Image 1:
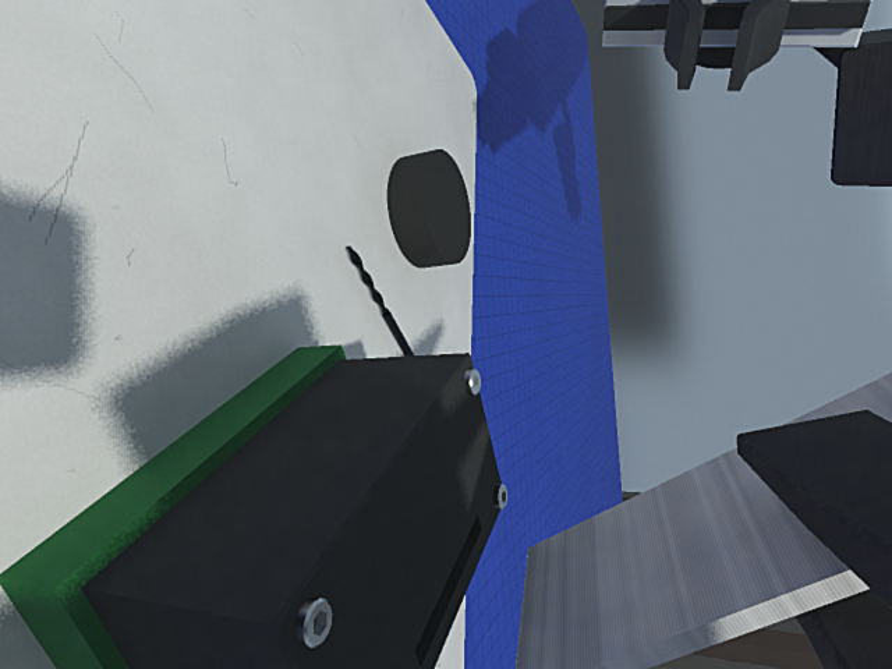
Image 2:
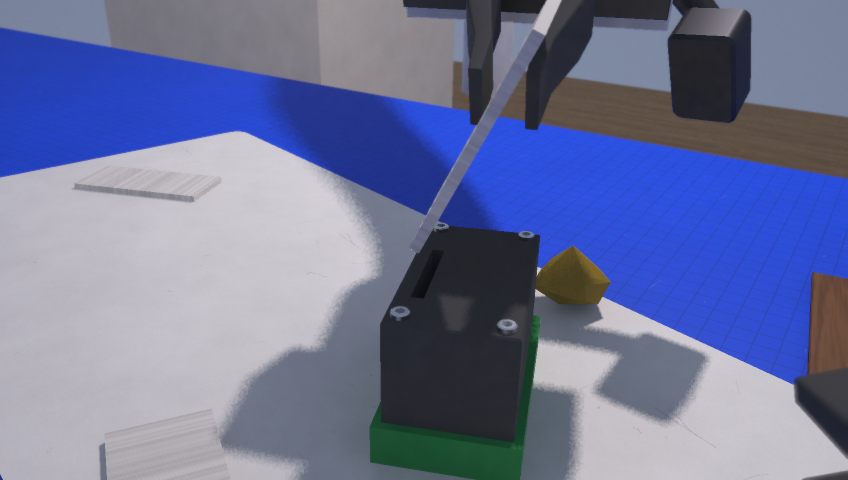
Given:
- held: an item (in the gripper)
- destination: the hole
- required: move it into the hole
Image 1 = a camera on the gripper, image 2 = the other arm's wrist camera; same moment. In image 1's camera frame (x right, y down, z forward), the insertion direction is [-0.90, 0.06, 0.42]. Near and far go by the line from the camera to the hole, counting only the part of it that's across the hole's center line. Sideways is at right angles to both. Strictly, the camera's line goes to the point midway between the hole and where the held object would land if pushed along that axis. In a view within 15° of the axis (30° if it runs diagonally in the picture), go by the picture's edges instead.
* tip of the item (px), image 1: [526, 618]
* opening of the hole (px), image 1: [452, 581]
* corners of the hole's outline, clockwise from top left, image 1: [478, 513], [481, 528], [420, 668], [414, 650]
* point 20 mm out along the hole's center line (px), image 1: [540, 592]
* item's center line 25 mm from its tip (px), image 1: [636, 571]
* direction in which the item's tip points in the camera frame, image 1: [-0.77, 0.53, 0.35]
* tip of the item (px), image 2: [429, 221]
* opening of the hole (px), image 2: [428, 272]
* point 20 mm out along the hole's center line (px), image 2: [429, 223]
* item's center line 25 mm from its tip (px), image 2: [457, 171]
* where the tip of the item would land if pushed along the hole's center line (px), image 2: [428, 265]
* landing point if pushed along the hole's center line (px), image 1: [444, 606]
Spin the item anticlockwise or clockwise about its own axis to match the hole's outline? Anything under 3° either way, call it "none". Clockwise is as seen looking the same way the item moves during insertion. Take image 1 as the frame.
none
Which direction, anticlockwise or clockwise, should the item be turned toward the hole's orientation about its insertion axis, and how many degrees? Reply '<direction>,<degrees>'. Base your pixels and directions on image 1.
anticlockwise,2
